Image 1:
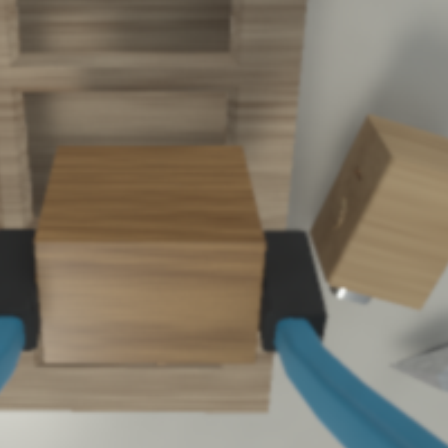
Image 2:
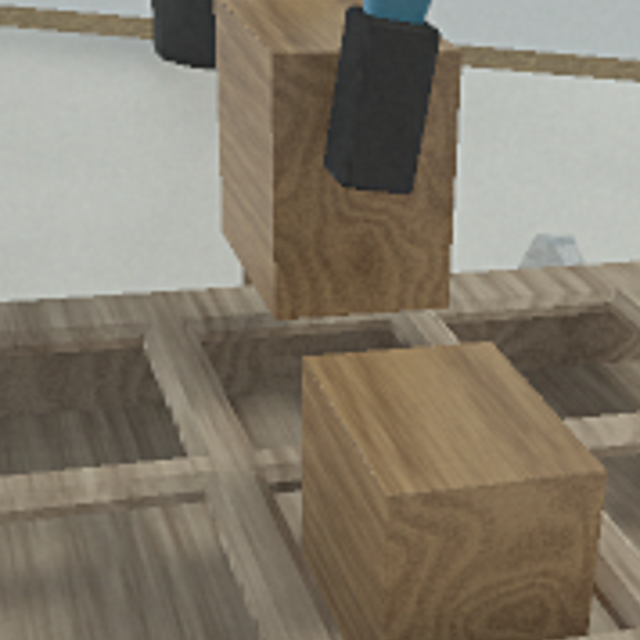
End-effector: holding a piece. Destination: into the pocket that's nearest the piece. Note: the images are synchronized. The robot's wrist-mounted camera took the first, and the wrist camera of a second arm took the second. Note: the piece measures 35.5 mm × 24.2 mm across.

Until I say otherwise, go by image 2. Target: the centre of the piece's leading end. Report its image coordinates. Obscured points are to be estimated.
[329, 269]
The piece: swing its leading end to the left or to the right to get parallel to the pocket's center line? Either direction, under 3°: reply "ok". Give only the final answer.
ok
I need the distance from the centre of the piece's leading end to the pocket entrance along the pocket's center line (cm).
1.32 cm
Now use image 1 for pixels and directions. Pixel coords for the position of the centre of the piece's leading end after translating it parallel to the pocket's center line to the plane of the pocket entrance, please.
[149, 168]
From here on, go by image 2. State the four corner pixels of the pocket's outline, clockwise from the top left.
[195, 322], [389, 309], [478, 421], [254, 444]
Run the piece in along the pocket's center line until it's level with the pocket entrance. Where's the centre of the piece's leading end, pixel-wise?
[329, 355]
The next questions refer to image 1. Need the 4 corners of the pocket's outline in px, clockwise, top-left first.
[21, 95], [228, 95], [222, 225], [31, 224]
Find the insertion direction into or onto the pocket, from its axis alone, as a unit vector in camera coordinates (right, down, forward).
[0.02, -0.45, 0.89]
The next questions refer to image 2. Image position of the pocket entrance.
[329, 369]
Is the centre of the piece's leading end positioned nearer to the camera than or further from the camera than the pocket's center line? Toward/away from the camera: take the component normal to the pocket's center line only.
further
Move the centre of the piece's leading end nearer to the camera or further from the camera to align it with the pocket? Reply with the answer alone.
nearer
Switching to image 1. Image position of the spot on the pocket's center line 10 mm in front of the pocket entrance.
[124, 185]
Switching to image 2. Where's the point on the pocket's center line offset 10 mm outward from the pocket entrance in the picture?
[329, 304]
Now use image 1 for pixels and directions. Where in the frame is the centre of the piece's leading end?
[149, 199]
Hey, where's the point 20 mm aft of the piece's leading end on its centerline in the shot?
[149, 256]
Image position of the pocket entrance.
[125, 163]
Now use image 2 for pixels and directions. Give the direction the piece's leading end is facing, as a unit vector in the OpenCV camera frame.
[-0.06, 0.85, 0.53]
